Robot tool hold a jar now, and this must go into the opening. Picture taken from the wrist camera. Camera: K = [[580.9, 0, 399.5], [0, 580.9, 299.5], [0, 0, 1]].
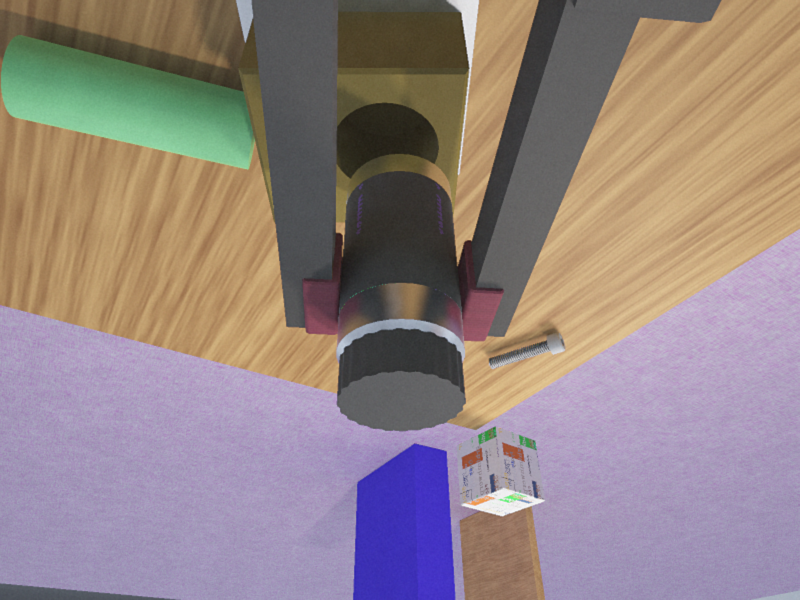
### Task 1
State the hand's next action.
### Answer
Shift the jar 4.5 mm to the left and 9.6 mm nearer to the camera. Then guide it straight in.
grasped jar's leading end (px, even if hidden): (398, 191)
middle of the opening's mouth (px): (385, 149)
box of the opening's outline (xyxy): [331, 103, 438, 189]
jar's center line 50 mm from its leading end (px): (400, 312)
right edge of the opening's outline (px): (438, 149)
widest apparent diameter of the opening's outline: 107 px
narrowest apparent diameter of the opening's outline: 87 px
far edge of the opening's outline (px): (385, 189)
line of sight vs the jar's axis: 42°
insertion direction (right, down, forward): [-0.01, -0.79, 0.61]
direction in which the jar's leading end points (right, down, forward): [-0.01, -0.79, 0.61]
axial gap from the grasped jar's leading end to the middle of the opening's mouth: 9.8 mm
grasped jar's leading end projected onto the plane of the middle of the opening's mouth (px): (398, 172)
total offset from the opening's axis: 10.6 mm
